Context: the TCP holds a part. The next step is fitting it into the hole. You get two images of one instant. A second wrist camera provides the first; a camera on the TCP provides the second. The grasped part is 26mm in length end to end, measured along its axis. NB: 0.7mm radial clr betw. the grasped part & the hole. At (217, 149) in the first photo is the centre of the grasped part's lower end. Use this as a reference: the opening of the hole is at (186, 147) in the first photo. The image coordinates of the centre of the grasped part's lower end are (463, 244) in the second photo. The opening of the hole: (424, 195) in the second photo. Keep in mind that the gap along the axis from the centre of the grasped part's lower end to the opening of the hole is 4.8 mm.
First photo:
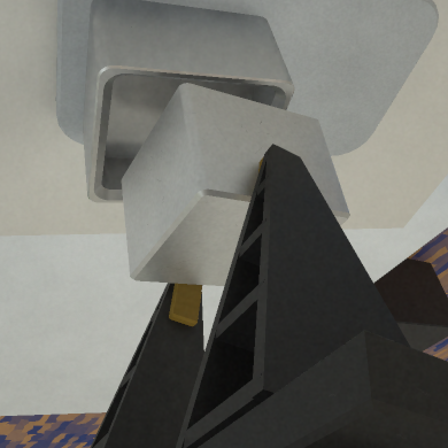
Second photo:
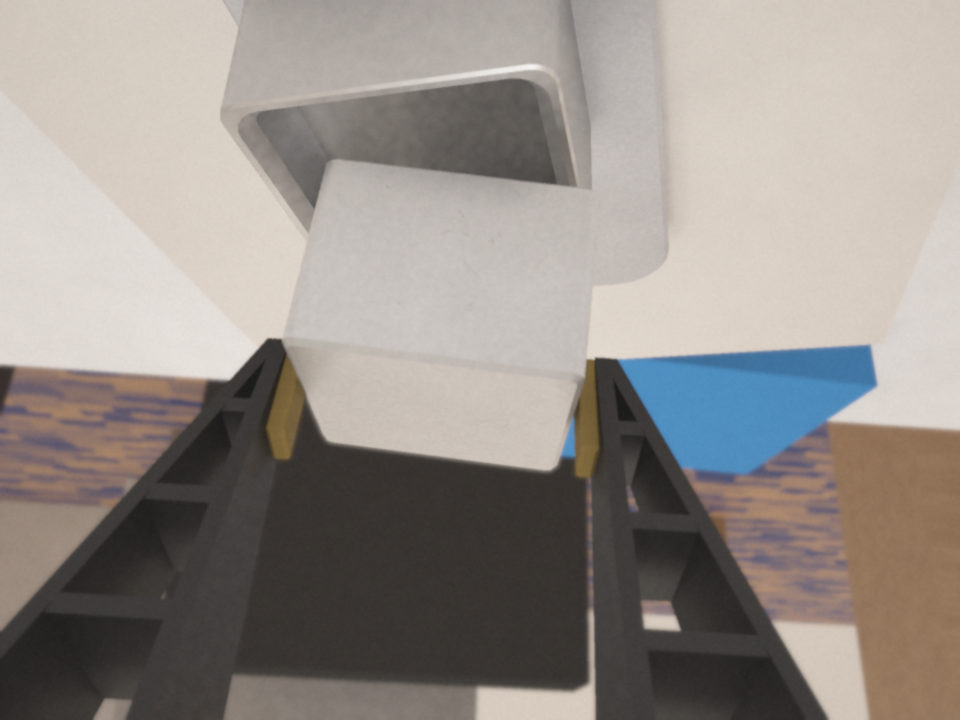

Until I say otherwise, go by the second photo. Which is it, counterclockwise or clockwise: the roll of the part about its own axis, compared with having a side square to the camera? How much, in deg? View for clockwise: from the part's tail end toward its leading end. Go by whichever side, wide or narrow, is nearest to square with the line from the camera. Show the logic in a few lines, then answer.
Across its leading end, its midline runs from (348, 230) to (579, 259)
Square to the camera, that would run from (347, 225) to (578, 264)
So it's rolled about 5° counterclockwise
Answer: Counterclockwise, 5°
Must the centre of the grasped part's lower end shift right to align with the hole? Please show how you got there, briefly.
Leading end at (463, 244), hole at (424, 195)
Gap along the axis ≈ 4.8 mm
Pushed straight in, it lands at (465, 216)
Its miss has a component of 41.5 px right
Scale that way ≈ 7.03 px/mm
Offset = 41.5 / 7.03 = 5.9 mm
Answer: No
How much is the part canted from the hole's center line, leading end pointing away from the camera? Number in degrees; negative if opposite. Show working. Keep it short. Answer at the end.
Leading end at (463, 244)
20 mm back along its center line: (442, 371)
If it were straight, that would be at (456, 372)
The difference has a component of 1.4 px farther from the camera
At about 3.14 px/mm, that's 1.4 / 3.14 = 0.4 mm
Its tail end leans asin(0.4 / 20) = 1° that way, so its leading end points closer to the camera
Answer: -1
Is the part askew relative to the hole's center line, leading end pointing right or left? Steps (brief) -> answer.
Leading end at (463, 244)
20 mm back along its center line: (442, 371)
If it were straight, that would be at (456, 372)
The difference has a component of 13.5 px left
At about 7.53 px/mm, that's 13.5 / 7.53 = 1.8 mm
Its tail end leans asin(1.8 / 20) = 5° that way, so its leading end points right
Answer: Right
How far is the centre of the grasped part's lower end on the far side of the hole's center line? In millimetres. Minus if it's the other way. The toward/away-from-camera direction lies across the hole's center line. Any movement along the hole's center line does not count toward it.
+4.4
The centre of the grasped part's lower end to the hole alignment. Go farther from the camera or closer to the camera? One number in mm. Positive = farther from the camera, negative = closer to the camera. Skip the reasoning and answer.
-4.4
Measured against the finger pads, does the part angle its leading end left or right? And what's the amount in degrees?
Right, 4°
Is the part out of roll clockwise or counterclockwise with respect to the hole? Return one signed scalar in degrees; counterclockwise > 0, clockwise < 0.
-14
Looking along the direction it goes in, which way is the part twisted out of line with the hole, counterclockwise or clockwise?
It's twisted 14° clockwise out of line.
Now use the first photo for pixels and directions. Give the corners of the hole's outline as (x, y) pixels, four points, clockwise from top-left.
(114, 80), (280, 93), (238, 196), (101, 195)
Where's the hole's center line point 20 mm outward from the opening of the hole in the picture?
(200, 213)
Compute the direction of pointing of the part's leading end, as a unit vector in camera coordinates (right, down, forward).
[-0.19, -0.85, 0.49]
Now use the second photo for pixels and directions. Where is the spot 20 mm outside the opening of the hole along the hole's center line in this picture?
(414, 321)
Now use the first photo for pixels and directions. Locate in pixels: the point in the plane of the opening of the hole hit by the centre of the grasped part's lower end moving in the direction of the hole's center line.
(214, 135)
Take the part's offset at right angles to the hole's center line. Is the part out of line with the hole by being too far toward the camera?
Yes
